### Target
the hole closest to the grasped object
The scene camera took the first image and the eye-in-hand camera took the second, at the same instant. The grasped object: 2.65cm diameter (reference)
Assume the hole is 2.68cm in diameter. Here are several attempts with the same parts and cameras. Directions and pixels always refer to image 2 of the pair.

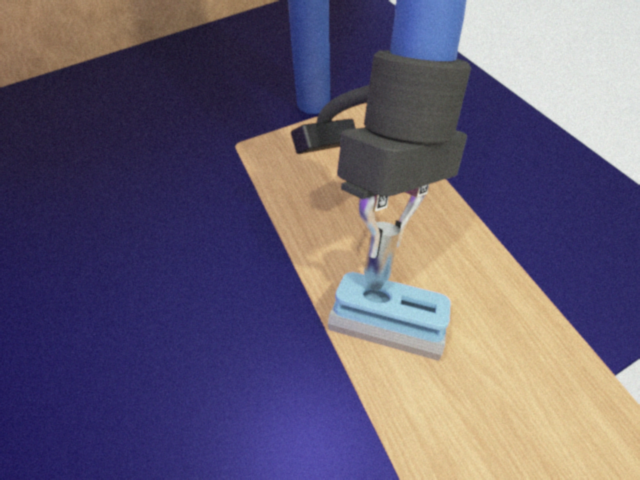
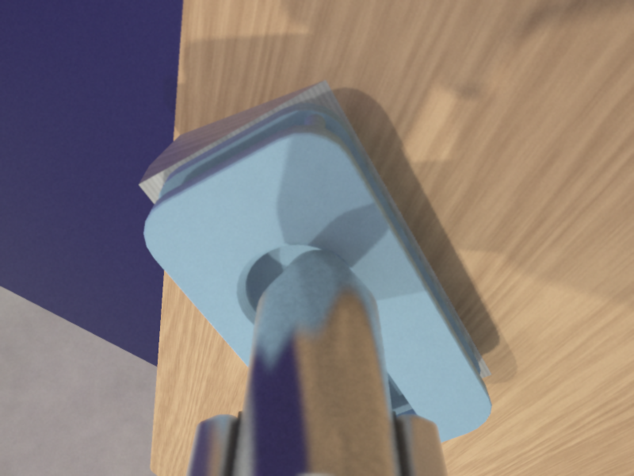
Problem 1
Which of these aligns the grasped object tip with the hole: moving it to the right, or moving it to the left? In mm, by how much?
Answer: Left, 5 mm
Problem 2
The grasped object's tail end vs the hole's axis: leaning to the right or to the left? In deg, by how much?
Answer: 0 degrees
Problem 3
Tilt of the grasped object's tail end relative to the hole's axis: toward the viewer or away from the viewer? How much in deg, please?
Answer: 0 degrees
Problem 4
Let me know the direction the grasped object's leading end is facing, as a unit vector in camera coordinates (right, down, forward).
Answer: [0.00, -0.53, 0.85]

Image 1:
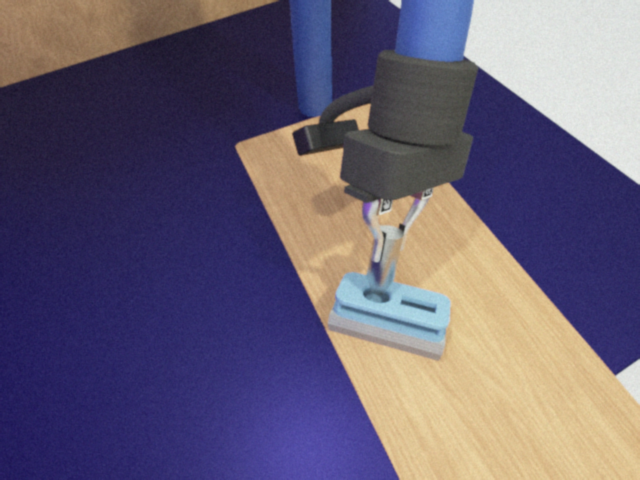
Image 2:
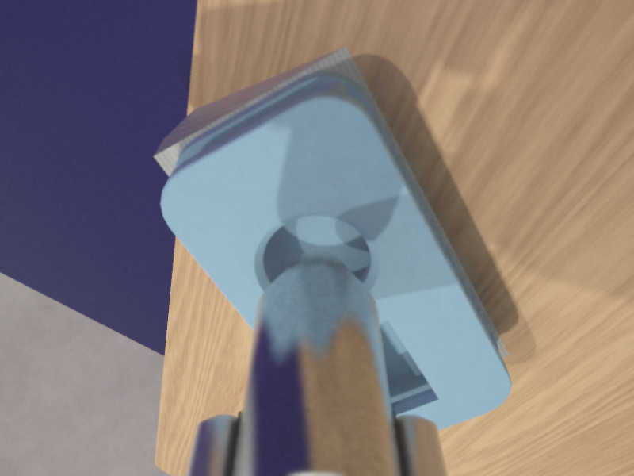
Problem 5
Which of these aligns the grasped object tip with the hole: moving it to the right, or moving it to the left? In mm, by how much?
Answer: 0 mm
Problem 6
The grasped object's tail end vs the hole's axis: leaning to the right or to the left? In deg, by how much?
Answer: 0 degrees
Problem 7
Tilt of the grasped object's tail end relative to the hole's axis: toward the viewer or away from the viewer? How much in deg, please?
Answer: 0 degrees
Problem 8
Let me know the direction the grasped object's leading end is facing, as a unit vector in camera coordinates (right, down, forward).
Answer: [0.00, -0.53, 0.85]
